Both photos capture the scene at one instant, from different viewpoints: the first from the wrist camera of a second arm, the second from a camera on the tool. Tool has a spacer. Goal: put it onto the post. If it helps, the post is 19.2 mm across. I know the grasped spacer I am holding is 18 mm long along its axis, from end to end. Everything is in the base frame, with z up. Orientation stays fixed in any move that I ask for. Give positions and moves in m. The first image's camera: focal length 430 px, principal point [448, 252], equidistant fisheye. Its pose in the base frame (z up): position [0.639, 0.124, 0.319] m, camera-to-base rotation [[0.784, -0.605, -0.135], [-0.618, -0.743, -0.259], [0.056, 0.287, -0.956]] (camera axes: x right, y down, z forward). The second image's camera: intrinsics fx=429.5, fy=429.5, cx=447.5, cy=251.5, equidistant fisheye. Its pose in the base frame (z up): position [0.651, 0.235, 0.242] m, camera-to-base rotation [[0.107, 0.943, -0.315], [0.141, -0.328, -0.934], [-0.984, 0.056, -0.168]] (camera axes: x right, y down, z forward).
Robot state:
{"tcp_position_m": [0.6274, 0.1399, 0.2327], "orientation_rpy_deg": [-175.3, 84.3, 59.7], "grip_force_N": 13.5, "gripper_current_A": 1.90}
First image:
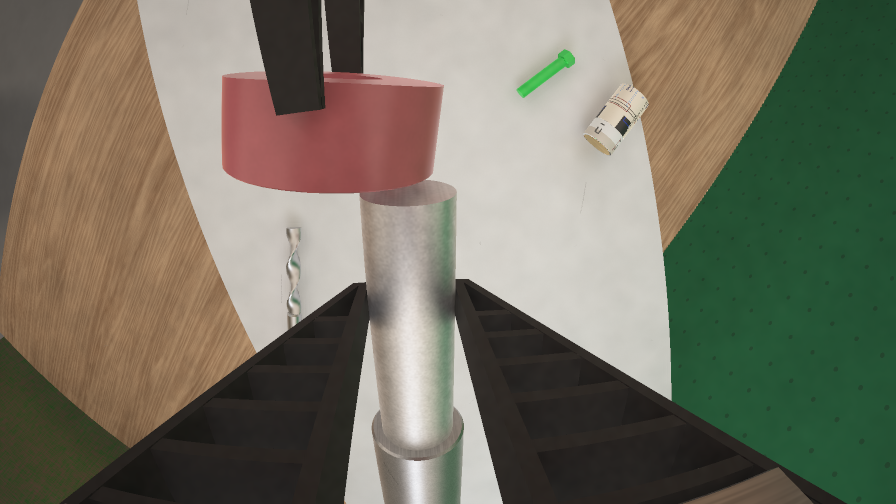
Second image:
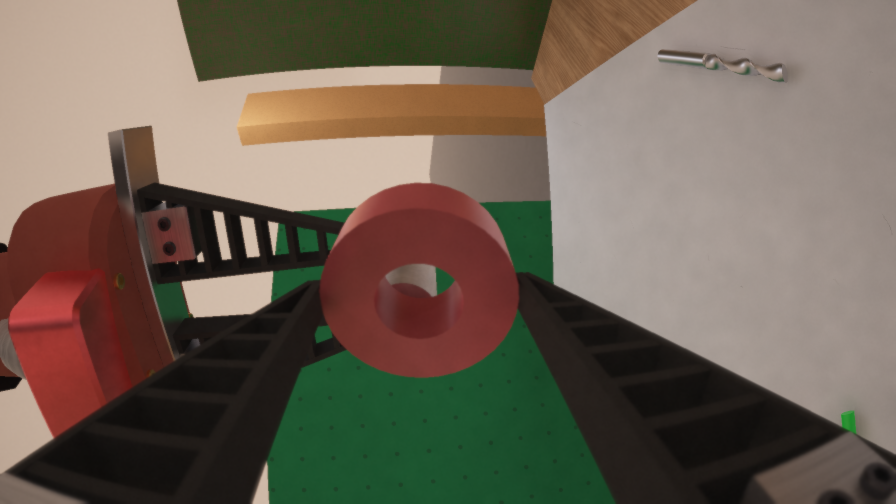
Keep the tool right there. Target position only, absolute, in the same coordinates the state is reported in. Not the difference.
[0.6274, 0.1399, 0.2327]
